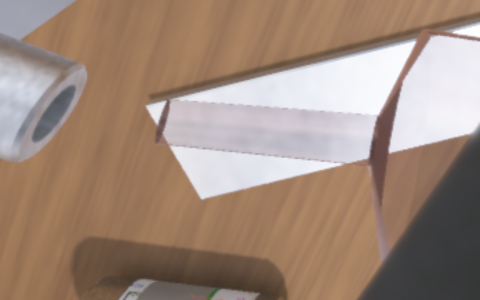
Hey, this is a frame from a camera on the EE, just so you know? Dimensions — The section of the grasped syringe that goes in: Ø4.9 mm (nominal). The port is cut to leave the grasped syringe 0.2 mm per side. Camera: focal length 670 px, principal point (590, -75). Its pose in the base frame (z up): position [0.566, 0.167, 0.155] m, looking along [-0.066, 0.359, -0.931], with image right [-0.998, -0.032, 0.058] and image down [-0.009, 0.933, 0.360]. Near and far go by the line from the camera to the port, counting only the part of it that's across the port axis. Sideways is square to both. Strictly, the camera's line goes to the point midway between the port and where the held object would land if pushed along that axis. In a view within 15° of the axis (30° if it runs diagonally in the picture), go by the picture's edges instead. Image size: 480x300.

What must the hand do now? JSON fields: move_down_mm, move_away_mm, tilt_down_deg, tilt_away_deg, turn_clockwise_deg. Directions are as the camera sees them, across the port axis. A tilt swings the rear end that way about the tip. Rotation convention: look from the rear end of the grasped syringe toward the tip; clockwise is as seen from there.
{"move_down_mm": 2.3, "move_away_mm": 3.3, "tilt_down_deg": 15, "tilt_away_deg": 0, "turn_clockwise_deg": 0}
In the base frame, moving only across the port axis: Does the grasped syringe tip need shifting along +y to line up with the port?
Yes
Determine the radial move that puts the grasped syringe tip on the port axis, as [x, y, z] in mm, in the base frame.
[1.8, 3.5, -0.6]
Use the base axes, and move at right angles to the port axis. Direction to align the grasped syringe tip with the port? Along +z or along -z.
-z
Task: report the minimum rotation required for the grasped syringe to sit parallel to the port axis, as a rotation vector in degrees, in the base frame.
[5, 10, -11]
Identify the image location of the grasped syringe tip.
(162, 121)
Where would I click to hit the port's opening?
(54, 113)
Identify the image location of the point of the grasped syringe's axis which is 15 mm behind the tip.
(335, 137)
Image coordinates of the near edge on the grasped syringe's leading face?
(159, 119)
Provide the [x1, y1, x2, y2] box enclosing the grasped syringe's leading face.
[155, 99, 170, 143]
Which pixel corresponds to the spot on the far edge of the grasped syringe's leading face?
(166, 123)
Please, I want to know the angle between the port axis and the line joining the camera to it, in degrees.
74.4
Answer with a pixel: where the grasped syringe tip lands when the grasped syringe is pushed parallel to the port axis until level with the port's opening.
(61, 84)
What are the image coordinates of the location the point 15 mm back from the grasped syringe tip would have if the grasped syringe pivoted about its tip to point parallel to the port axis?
(321, 179)
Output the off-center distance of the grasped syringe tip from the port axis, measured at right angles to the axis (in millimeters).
4
